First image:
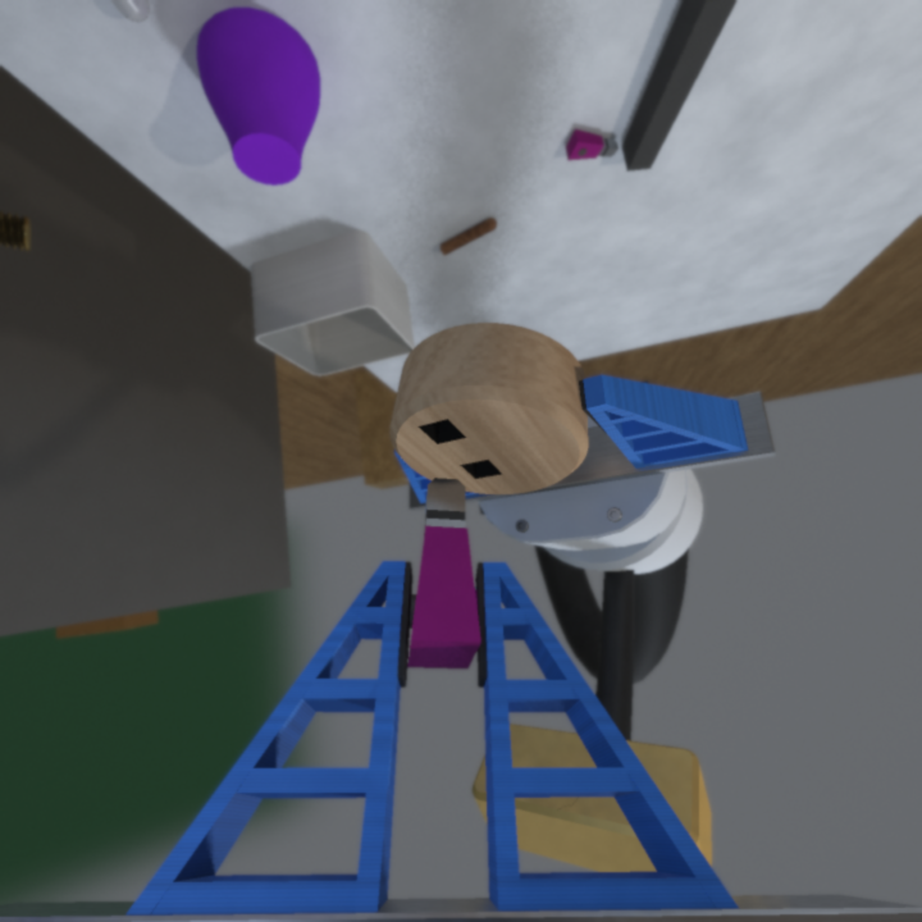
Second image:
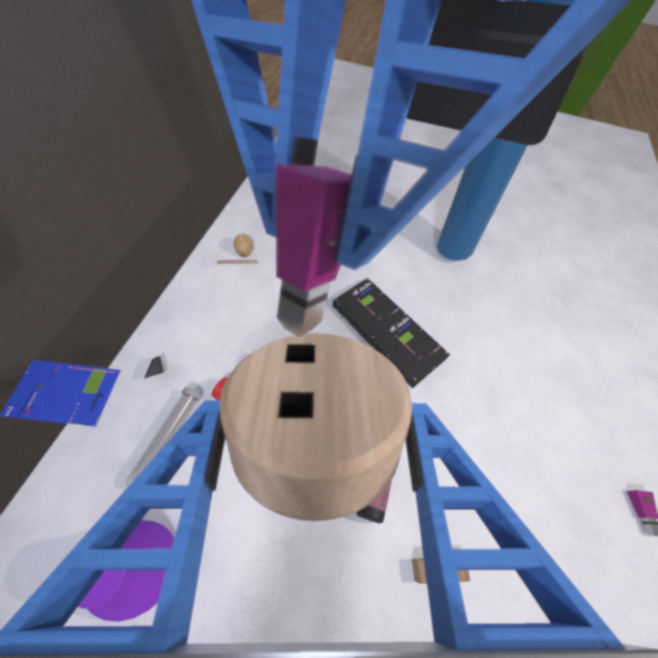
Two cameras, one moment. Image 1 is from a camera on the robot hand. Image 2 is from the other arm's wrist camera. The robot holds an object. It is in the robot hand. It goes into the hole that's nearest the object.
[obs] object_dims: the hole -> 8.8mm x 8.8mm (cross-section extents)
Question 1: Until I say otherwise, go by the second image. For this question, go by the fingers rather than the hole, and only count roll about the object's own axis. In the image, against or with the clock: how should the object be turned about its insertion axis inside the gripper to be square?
against the clock
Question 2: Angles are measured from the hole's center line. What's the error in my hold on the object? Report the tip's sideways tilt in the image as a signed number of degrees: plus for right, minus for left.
-10°
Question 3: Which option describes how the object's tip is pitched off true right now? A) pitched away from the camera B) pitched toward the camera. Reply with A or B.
B
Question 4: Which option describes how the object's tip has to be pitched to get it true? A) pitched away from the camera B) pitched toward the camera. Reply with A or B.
A
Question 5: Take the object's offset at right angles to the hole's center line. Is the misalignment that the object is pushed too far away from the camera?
No
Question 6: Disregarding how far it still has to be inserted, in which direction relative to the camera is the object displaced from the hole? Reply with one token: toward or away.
toward
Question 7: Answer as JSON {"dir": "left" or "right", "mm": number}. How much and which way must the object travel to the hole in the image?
{"dir": "right", "mm": 0.7}
